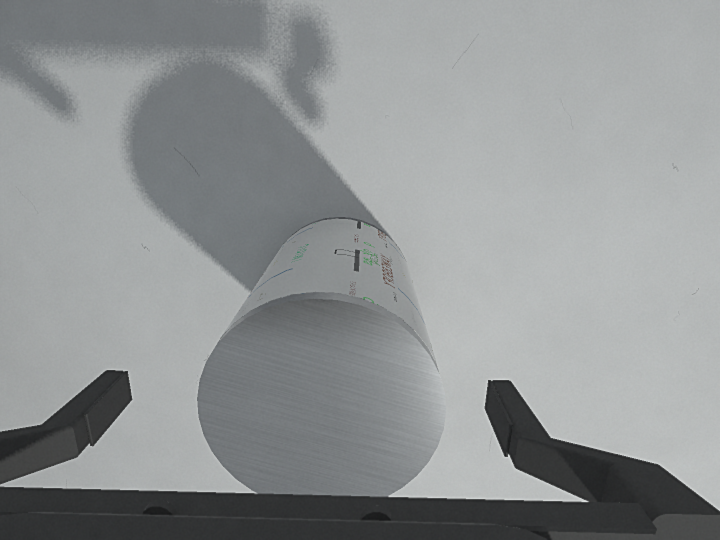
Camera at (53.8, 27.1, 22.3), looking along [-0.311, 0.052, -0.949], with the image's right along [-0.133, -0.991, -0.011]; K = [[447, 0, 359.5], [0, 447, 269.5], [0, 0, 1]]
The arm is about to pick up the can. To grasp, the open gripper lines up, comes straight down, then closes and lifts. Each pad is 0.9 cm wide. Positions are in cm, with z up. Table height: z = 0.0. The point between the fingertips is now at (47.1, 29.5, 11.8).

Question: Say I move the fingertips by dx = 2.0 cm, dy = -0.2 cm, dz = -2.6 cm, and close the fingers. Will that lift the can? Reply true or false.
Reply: false

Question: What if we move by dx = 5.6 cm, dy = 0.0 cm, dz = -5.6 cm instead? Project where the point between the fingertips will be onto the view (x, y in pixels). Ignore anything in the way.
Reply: (300, 162)
